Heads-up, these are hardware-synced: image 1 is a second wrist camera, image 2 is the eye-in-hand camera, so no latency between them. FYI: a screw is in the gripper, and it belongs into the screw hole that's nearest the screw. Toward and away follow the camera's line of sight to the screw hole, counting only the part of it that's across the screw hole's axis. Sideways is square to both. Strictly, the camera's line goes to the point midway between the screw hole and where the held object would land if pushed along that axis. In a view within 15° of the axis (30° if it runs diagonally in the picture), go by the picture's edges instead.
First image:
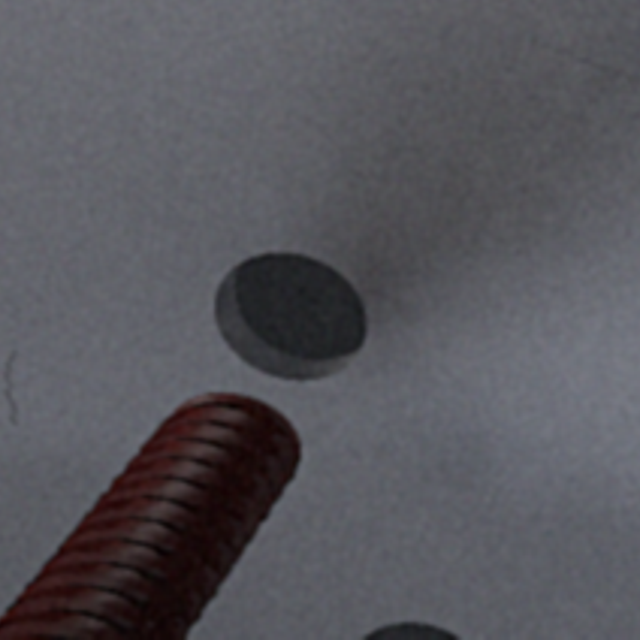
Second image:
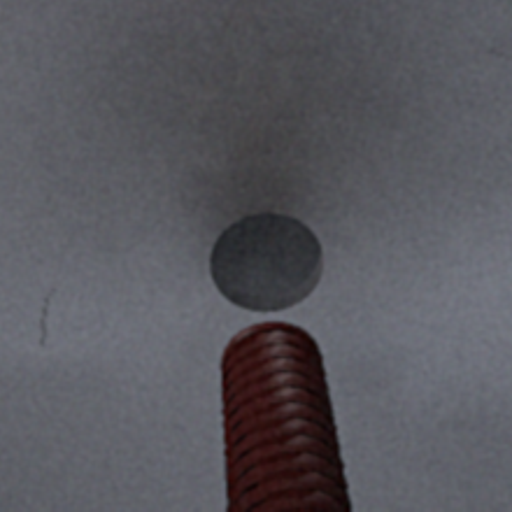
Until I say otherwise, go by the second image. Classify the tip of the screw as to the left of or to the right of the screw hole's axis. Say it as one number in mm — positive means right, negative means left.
-0.4
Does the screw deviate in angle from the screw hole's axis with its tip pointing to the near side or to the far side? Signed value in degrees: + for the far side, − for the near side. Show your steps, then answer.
Tip at (270, 359)
10 mm back along its center line: (285, 477)
If it were straight, that would be at (280, 469)
The difference has a component of 9.1 px to the far side
At about 12.29 px/mm, that's 9.1 / 12.29 = 0.7 mm
Its tail end leans asin(0.7 / 10) = 4° that way, so its tip points to the near side
So: -4
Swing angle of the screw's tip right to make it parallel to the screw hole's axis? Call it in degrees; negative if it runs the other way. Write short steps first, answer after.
Tip at (270, 359)
10 mm back along its center line: (285, 477)
If it were straight, that would be at (280, 469)
The difference has a component of 3.9 px right
At about 15.33 px/mm, that's 3.9 / 15.33 = 0.3 mm
Its tail end leans asin(0.3 / 10) = 2° that way, so its tip points left
So: 2
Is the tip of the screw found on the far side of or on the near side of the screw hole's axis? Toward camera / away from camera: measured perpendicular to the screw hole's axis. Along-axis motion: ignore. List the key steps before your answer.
The second image: tip at (270, 359), screw hole at (266, 263)
The first image: tip at (235, 441), screw hole at (291, 317)
Let g be the gap along the axis, d the offset away from the second image's camera, and s the offset to the right in the second image
s ≈ -0.4 mm
In the second image it looks 6.8 mm out along the axis: 0.58 g + 0.82 d = 6.8
In the first image it looks 2.5 mm across the axis (right is positive): 0.76 d + 0.65 s = 2.5
Solving: g = 6.6 mm, d = 3.6 mm
So: Far side
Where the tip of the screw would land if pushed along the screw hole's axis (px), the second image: (265, 302)
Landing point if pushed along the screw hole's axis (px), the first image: (299, 367)
